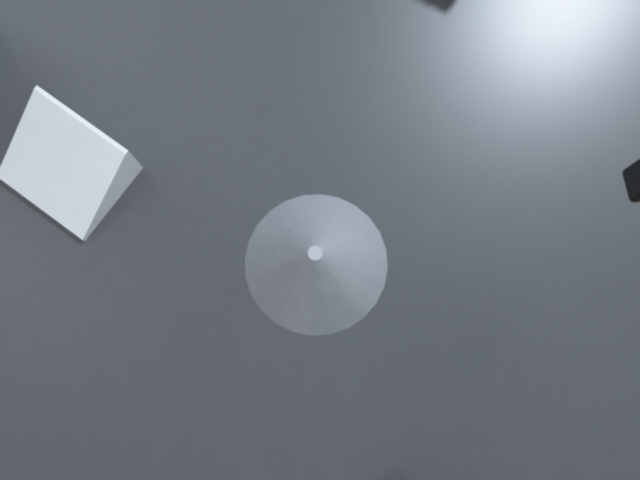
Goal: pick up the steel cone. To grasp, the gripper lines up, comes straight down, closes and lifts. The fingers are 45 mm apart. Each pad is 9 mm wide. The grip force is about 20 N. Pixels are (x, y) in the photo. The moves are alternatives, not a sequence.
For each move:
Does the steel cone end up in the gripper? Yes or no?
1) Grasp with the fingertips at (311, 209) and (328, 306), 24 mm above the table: No
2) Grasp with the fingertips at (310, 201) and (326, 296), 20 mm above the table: No
